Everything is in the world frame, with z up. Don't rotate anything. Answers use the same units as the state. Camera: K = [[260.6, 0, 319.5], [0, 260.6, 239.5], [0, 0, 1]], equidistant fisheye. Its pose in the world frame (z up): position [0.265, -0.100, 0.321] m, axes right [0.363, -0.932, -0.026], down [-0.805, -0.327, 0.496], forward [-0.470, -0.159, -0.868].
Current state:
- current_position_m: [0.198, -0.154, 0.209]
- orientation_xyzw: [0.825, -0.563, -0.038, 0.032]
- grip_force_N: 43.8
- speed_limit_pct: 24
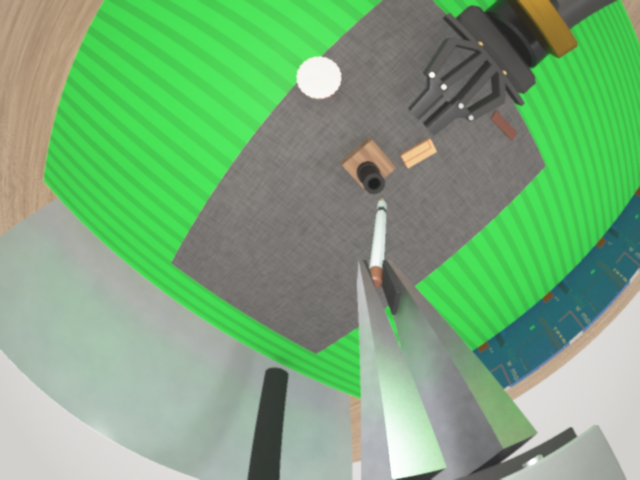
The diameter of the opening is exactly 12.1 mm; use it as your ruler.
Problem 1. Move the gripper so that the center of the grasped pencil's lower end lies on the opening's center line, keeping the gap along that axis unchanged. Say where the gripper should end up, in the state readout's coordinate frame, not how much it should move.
[0.197, -0.154, 0.209]
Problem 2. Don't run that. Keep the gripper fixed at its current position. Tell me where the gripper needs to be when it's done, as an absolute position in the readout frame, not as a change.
[0.198, -0.154, 0.209]
